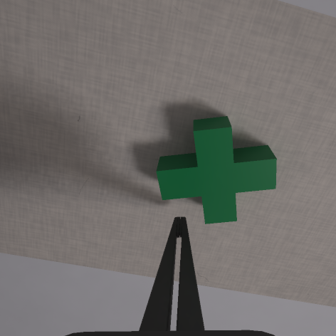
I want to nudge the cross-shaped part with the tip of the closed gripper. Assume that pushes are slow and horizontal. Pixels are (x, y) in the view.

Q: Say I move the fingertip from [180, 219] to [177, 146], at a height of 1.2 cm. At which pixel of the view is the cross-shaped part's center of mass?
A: [215, 172]

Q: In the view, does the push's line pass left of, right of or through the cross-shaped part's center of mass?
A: Left of it

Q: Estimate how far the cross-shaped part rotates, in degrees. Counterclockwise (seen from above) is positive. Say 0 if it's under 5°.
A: -44
